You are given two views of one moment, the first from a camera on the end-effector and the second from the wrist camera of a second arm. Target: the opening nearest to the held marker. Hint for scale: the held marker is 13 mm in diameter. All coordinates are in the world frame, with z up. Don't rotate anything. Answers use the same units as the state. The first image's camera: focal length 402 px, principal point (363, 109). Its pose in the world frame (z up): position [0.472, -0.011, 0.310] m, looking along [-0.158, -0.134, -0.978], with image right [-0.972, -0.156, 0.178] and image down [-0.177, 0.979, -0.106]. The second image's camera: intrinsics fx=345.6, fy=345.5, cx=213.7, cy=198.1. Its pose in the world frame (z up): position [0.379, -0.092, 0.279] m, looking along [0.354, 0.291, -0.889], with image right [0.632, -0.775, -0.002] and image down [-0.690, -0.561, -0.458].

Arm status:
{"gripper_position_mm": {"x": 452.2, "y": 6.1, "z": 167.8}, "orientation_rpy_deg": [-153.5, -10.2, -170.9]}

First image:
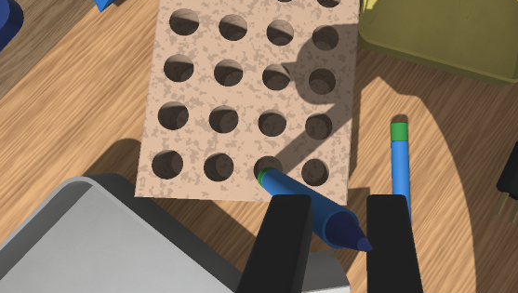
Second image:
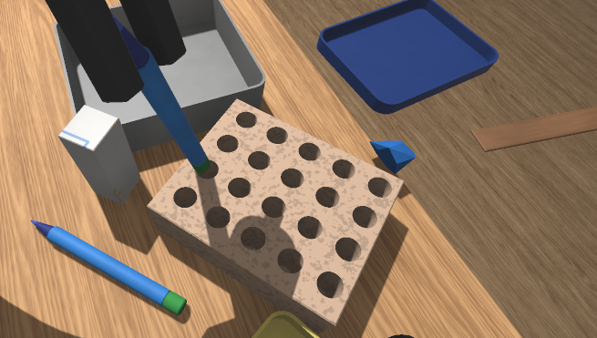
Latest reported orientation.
[-153.5, -10.2, -170.9]
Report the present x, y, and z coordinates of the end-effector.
{"x": 452.2, "y": 6.1, "z": 167.8}
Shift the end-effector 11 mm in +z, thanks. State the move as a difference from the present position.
{"x": 0.0, "y": 0.0, "z": 11.0}
